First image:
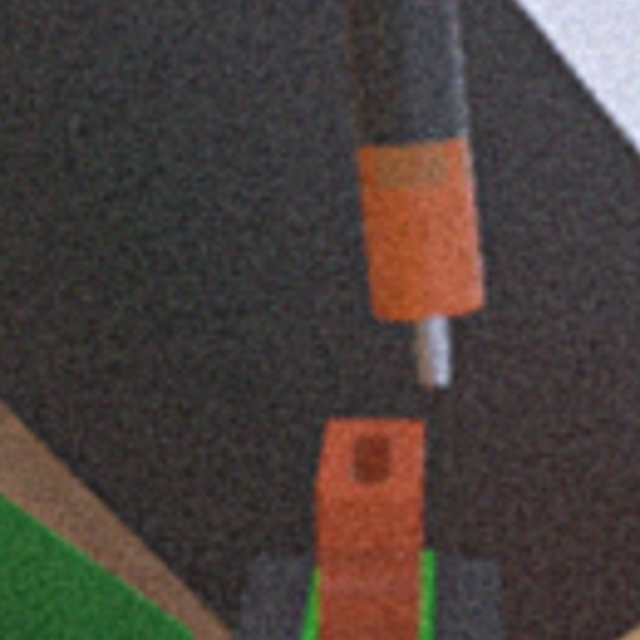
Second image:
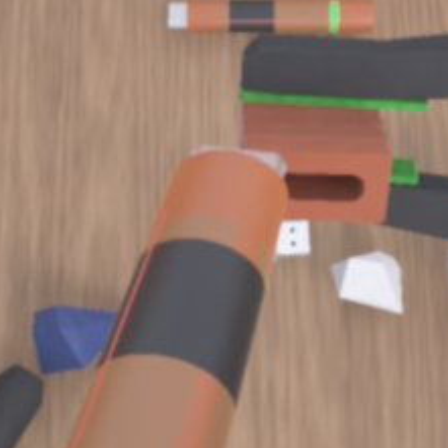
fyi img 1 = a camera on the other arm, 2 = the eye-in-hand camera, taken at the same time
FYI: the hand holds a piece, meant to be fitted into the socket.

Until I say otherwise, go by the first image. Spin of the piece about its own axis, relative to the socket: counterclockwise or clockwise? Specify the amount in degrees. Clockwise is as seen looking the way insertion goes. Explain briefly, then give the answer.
Across its tip, its midline runs from (421, 375) to (448, 372)
Matched to the socket, that would run from (421, 375) to (448, 372)
So it's rolled about 0°
Final answer: 0°

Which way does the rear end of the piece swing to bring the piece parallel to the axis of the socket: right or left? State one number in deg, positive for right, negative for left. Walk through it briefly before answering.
Tip at (435, 374)
30 mm back along its center line: (404, 70)
If it were straight, that would be at (438, 74)
The difference has a component of 33.5 px left
At about 10.54 px/mm, that's 33.5 / 10.54 = 3.2 mm
Its rear end leans asin(3.2 / 30) = 6° that way, so its tip points right
Final answer: 6

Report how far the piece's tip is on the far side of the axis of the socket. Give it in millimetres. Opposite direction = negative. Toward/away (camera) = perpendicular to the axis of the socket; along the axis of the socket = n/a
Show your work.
The first image: tip at (435, 374), socket at (372, 457)
The second image: tip at (239, 159), socket at (315, 187)
Let g be the gap along the axis, d the offset away from the first image's camera, and s the offset to the right in the first image
s ≈ 6.0 mm
In the first image it looks 8.1 mm out along the axis: 0.91 g + 0.41 d - 0.01 s = 8.1
In the second image it looks -8.2 mm across the axis (right is positive): -0.98 d + 0.18 s = -8.2
Solving: g = 4.7 mm, d = 9.5 mm
Final answer: 9.5

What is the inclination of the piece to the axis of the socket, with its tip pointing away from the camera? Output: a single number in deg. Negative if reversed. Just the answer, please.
-10
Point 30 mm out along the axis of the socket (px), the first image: (372, 147)
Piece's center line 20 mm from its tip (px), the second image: (205, 263)
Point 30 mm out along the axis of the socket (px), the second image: (334, 330)
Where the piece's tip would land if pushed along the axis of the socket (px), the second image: (239, 141)
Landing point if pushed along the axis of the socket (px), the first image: (434, 418)

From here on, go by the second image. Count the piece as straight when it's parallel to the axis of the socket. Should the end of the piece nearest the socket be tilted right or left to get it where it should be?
left

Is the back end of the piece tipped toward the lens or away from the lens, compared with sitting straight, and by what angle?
Away from the lens, 5°

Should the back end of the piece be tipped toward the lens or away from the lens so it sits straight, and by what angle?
Toward the lens, 5°
